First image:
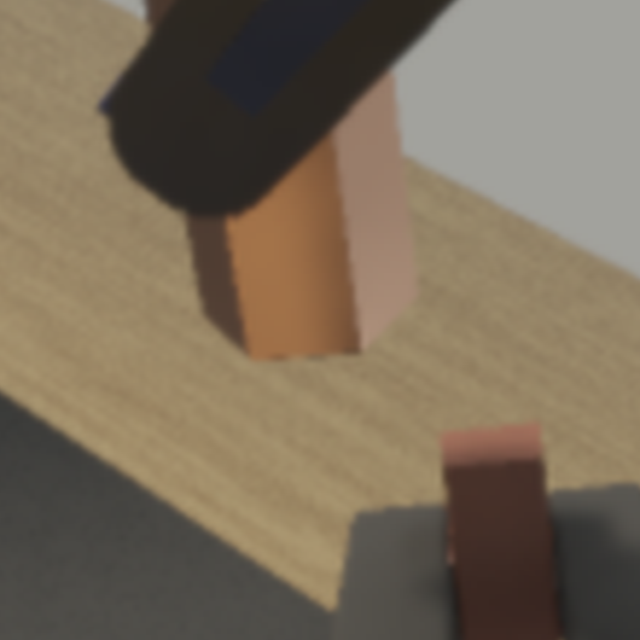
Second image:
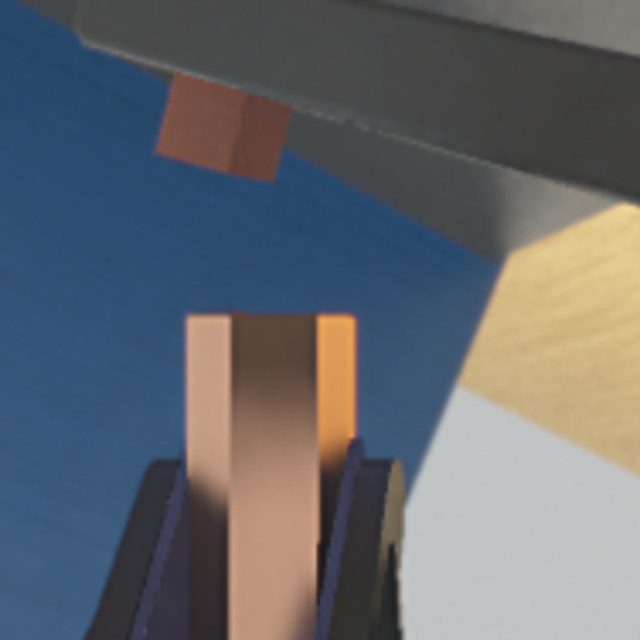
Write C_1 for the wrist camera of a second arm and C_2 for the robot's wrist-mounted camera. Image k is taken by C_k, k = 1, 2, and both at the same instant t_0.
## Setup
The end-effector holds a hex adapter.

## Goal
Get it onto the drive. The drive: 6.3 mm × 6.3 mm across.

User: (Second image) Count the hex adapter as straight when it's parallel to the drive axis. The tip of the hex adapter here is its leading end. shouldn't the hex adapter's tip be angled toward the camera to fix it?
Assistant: yes

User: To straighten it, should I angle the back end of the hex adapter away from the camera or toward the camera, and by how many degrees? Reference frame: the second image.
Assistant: Away from the camera, 9 degrees

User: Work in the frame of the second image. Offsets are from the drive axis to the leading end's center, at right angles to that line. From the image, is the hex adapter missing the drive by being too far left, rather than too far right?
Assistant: No

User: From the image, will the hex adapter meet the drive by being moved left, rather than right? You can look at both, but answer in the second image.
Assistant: Yes

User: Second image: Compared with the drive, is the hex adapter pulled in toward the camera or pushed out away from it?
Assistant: Pushed out

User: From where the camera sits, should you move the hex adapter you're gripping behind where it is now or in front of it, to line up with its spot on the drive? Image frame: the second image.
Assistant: In front

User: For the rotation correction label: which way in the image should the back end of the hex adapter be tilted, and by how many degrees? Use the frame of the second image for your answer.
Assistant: Left, 13°
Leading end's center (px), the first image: (310, 308)
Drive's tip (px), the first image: (491, 444)
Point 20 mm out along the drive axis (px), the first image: (458, 123)
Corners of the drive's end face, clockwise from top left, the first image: (440, 432), (539, 422), (545, 457), (441, 467)
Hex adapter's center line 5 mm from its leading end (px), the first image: (299, 234)
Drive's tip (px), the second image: (215, 167)
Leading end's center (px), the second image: (272, 313)
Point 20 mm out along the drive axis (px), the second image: (151, 431)
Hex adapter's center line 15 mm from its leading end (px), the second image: (271, 501)
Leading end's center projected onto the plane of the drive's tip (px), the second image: (304, 186)
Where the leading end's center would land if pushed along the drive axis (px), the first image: (332, 471)

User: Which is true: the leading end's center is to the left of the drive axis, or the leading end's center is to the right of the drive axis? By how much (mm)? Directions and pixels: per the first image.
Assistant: 10 mm left

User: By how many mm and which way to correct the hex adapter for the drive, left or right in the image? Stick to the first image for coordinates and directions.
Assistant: 10 mm right

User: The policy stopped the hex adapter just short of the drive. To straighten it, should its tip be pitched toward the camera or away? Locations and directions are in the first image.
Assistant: Its tip should be pitched toward the camera.

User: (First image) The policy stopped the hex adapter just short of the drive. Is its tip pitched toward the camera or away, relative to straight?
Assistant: Its tip is pitched away from the camera.
